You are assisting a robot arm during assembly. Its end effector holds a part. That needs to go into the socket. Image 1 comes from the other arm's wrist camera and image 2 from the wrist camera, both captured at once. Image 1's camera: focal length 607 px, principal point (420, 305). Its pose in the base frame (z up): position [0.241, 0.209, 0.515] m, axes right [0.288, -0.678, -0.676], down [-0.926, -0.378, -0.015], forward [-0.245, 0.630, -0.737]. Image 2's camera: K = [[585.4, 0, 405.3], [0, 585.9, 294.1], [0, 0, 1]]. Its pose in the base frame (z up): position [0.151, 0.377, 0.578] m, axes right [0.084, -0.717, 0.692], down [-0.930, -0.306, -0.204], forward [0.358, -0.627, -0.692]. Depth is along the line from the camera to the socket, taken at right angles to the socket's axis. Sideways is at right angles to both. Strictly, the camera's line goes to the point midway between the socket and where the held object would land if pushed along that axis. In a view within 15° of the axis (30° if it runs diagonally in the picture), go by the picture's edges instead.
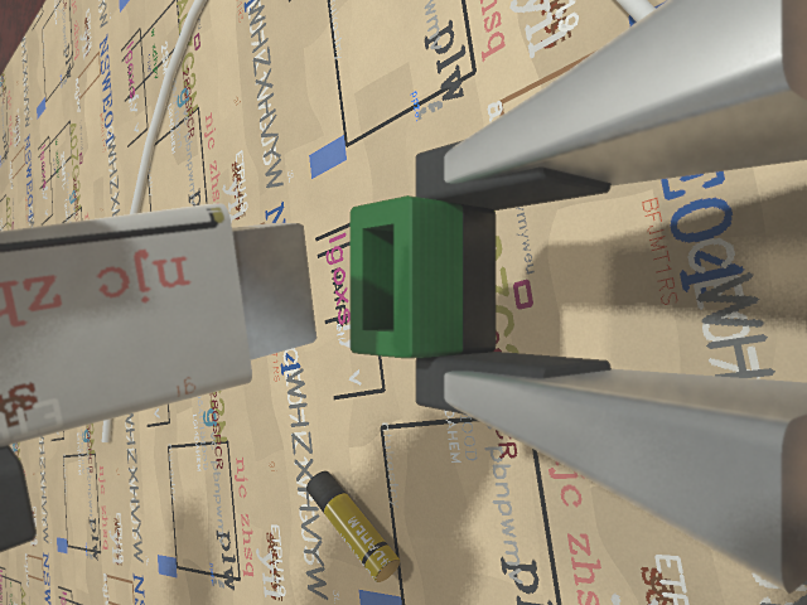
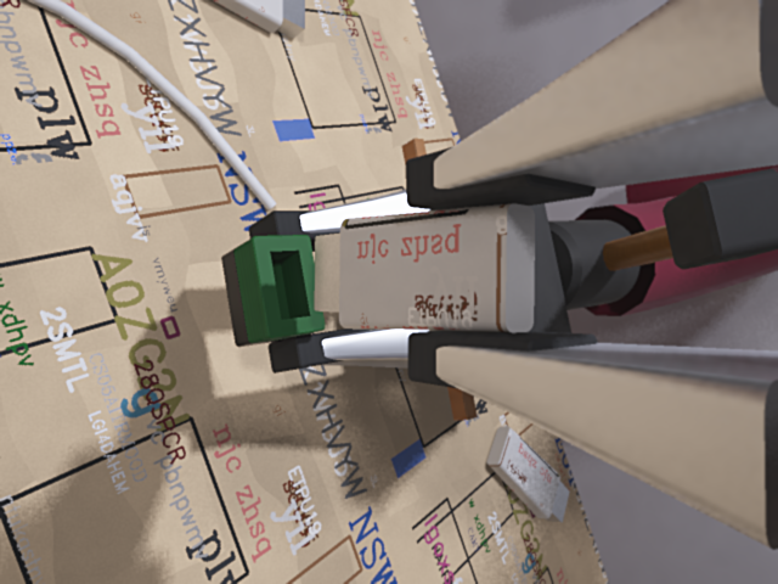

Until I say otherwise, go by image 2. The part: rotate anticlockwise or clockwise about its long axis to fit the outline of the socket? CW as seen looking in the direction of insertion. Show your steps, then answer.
Across its tip, its midline runs from (328, 308) to (329, 239)
Matched to the socket, that would run from (331, 308) to (326, 239)
So it's rolled about 5° clockwise
Final answer: Anticlockwise
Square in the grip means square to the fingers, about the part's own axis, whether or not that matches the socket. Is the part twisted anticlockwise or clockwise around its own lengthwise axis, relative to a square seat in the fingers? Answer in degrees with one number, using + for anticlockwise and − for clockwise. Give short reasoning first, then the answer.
Across its tip, its midline runs from (328, 308) to (329, 239)
Square in the fingers, that would run from (328, 308) to (328, 239)
So it's rolled about 1° clockwise
Final answer: -1
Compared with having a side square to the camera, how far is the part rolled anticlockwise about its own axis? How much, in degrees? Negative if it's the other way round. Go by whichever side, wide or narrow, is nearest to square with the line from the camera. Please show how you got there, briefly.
Across its tip, its midline runs from (328, 308) to (329, 239)
Square to the camera, that would run from (329, 308) to (327, 239)
So it's rolled about 3° clockwise
Final answer: -3
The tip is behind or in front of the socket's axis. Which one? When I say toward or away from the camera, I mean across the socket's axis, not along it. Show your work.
Image 2: tip at (328, 274), socket at (290, 284)
Image 1: tip at (296, 281), socket at (377, 278)
Let g be the gap along the axis, d the offset away from image 2's camera, and s the offset downward in image 2
s ≈ 1.4 mm
In image 2 it looks 10.7 mm out along the axis: 0.51 g + 0.86 d - 0.01 s = 10.7
In image 1 it looks 14.1 mm out along the axis: 0.79 g - 0.58 d - 0.19 s = 14.1
Solving: g = 19.0 mm, d = 1.2 mm
Final answer: Behind
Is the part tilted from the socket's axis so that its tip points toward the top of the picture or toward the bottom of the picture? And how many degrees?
Up, 11°
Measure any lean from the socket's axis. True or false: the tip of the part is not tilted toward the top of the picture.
False
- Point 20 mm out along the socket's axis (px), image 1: (286, 275)
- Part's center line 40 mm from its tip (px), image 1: (30, 332)
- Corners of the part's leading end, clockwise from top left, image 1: (275, 225), (303, 225), (317, 338), (289, 331)
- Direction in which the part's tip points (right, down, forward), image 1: [0.73, -0.19, 0.66]
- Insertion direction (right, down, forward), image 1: [0.74, 0.00, 0.67]
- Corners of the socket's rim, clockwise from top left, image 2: (269, 251), (299, 250), (310, 316), (281, 319)
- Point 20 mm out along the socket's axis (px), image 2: (325, 269)
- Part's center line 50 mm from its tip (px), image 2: (458, 270)
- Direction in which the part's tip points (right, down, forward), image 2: [-0.65, -0.01, 0.76]
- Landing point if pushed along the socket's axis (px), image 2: (295, 287)
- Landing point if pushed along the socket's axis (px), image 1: (382, 283)
